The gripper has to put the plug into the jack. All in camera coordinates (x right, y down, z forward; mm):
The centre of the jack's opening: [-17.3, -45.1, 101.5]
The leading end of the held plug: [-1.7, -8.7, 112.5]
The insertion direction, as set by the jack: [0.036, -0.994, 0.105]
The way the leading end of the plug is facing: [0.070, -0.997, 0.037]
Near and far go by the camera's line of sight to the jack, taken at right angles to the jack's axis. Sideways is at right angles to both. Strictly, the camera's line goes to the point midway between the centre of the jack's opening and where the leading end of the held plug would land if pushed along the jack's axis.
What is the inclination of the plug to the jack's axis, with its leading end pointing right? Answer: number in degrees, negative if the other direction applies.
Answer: 2
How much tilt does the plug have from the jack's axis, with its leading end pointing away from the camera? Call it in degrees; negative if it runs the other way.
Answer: -4
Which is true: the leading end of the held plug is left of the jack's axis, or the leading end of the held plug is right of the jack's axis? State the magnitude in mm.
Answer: Right, 18.3 mm
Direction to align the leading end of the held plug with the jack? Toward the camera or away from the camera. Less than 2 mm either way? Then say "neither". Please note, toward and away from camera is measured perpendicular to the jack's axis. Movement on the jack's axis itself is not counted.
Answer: Toward
